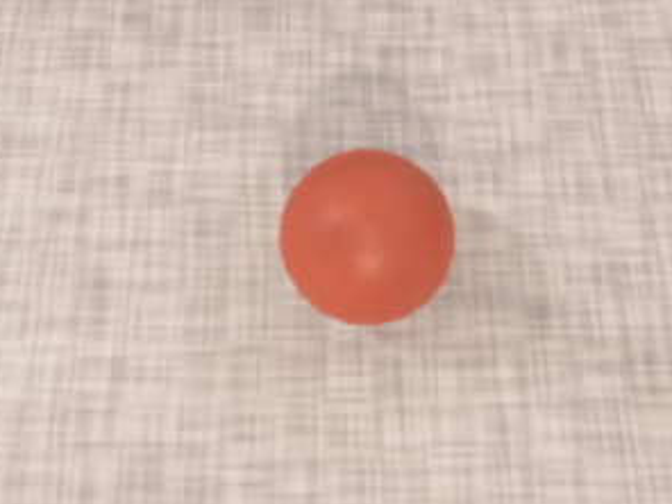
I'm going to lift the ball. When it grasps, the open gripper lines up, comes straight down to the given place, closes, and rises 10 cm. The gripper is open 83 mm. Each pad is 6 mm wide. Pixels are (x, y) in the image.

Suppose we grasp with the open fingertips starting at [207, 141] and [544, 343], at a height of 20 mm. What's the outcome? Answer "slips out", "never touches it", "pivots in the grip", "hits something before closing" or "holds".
holds
